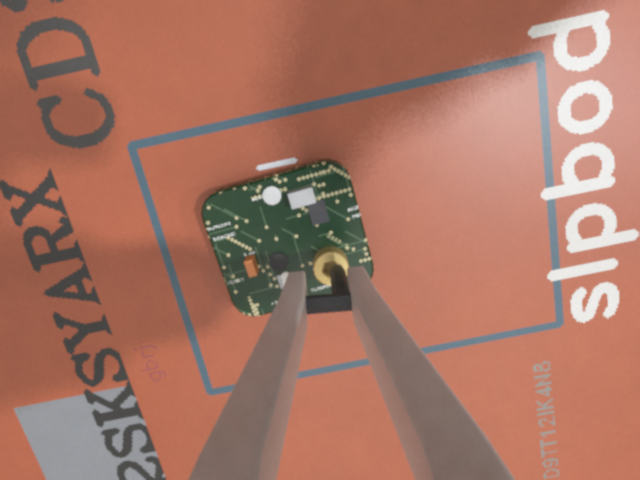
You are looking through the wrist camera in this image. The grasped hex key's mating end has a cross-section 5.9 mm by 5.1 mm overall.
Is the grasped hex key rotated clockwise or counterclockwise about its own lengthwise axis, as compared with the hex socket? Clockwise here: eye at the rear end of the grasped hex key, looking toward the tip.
clockwise
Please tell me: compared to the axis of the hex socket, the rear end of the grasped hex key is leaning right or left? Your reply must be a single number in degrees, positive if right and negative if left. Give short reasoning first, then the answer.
Tip at (337, 270)
30 mm back along its center line: (341, 300)
If it were straight, that would be at (342, 303)
The difference has a component of 0.3 px left
At about 3.18 px/mm, that's 0.3 / 3.18 = 0.1 mm
Its rear end leans asin(0.1 / 30) = 0° that way
=> 0
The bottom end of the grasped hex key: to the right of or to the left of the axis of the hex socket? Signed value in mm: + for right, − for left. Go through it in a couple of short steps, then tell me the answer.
Tip at (337, 270), hex socket at (331, 269)
Gap along the axis ≈ 1.9 mm
Pushed straight in, it lands at (337, 269)
Its miss has a component of 5.9 px right
Scale that way ≈ 2.62 px/mm
Offset = 5.9 / 2.62 = 2.3 mm
=> 2.3
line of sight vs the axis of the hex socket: 20°
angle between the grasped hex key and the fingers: 3°
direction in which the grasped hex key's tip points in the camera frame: [-0.01, -0.24, 0.97]
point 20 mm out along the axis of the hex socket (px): (333, 289)
